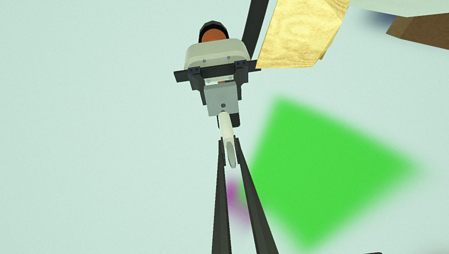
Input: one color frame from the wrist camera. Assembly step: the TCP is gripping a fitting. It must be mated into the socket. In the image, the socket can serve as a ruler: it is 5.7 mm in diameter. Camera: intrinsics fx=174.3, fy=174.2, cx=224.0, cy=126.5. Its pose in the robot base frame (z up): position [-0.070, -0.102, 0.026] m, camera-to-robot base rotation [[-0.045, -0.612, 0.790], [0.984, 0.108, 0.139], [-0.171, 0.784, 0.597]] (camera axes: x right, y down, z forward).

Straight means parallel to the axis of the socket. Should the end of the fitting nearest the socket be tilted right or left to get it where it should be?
right

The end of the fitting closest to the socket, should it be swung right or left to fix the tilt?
It should be swung right.

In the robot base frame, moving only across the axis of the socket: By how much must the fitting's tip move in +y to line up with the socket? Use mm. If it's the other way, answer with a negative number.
1.5

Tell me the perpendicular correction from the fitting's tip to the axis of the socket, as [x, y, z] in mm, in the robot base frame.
[0.0, 1.5, 0.0]
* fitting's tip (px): (222,112)
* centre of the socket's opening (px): (223,105)
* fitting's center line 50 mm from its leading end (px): (228,138)
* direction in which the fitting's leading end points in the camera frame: [-0.10, -0.54, 0.83]
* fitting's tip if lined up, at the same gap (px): (224,112)
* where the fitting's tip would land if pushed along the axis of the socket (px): (222,105)
